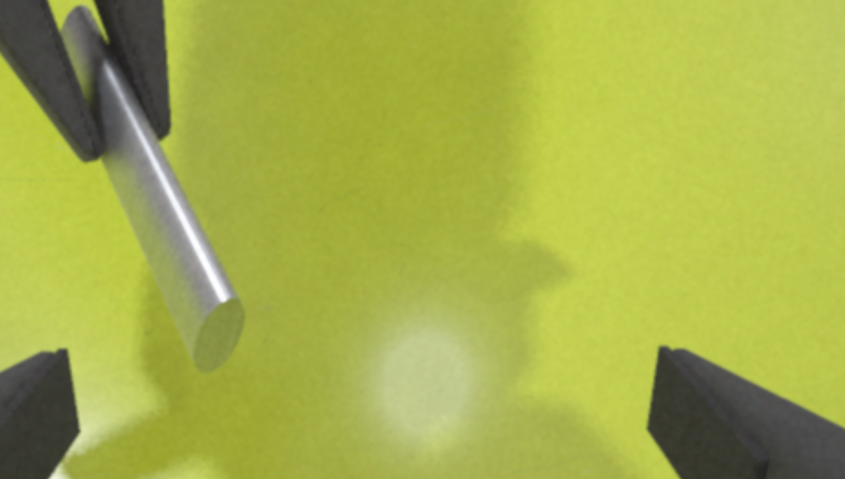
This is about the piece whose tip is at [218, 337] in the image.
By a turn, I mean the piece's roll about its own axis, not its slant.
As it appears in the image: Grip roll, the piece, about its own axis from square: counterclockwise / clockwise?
clockwise
